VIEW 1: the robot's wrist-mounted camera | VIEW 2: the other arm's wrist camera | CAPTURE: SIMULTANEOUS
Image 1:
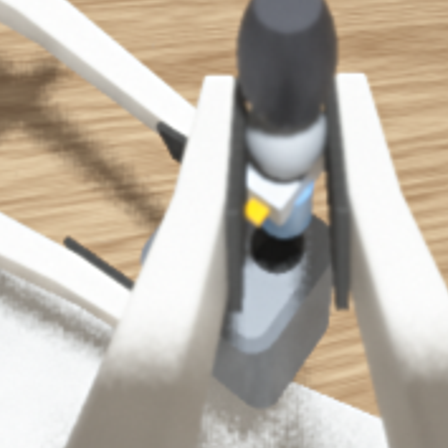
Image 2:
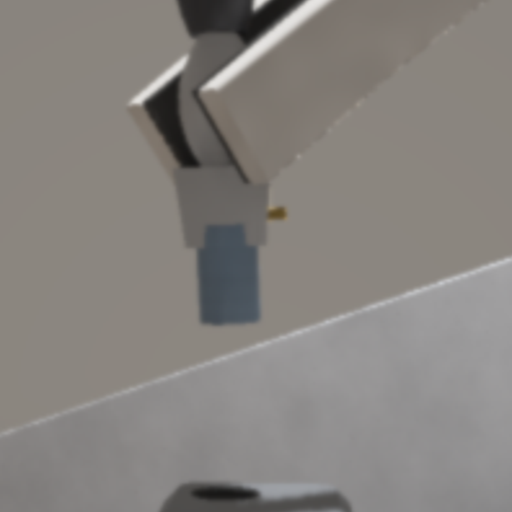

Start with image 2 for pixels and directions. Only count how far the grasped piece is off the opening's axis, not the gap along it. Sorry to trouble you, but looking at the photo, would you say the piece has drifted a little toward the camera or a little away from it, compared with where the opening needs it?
away

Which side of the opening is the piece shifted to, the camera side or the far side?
The far side, 2 mm.
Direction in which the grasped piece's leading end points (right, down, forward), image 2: [0.04, 0.99, 0.16]
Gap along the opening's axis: 25 mm

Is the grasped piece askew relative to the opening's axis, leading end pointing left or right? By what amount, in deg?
Right, 3 degrees

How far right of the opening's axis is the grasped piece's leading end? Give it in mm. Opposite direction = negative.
1
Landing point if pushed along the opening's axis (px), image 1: (285, 254)
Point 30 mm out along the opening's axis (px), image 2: (226, 284)
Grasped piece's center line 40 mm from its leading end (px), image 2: (217, 31)
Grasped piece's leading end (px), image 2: (230, 322)
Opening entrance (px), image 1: (277, 245)
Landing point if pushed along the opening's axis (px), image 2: (229, 489)
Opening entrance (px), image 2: (225, 493)
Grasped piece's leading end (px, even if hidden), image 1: (284, 211)
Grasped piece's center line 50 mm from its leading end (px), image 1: (286, 65)
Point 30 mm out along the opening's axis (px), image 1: (274, 190)
